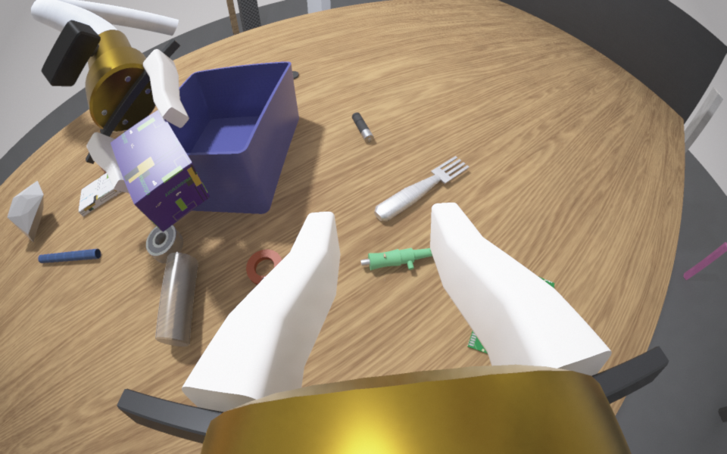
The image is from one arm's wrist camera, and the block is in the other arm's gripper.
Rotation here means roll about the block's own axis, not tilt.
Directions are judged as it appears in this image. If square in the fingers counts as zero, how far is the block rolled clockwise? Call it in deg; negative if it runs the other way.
27
